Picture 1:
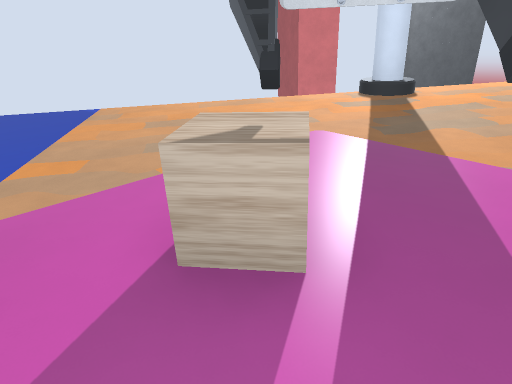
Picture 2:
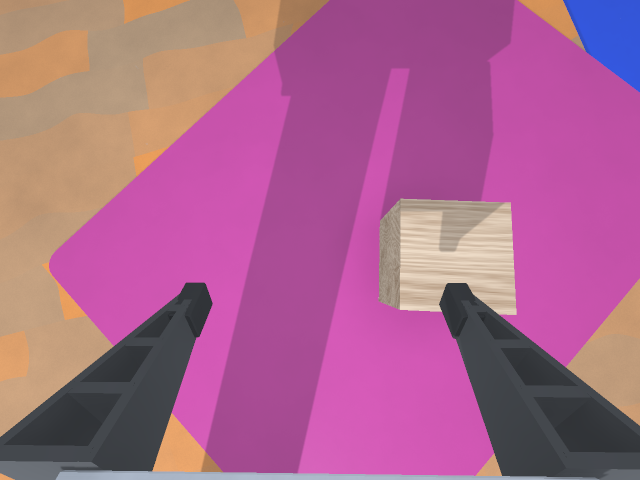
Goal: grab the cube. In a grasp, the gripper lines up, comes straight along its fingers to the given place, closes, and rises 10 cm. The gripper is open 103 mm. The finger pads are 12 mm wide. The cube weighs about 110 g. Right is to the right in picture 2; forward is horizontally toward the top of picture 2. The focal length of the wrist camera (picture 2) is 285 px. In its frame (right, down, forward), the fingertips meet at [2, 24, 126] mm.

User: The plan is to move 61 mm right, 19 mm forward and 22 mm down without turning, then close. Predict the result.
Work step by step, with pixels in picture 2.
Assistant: Open fingertips: [343, 255] and [541, 255]
Their height above the table: 51 mm
Way in: clear.
The fingers overlap it by 14 mm from their tips.
Width at the pads: 57 mm
Once gripped, the pads press on it head-on.
Weight: about 110 g
Center of mass: [435, 259]
The pads can hold that.
Answer: It's held firmly, and lifts cleanly.

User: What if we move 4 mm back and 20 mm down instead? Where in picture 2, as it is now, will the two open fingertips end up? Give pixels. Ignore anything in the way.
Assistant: [225, 299] and [426, 300]

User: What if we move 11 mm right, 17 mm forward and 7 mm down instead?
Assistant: [241, 256] and [457, 256]
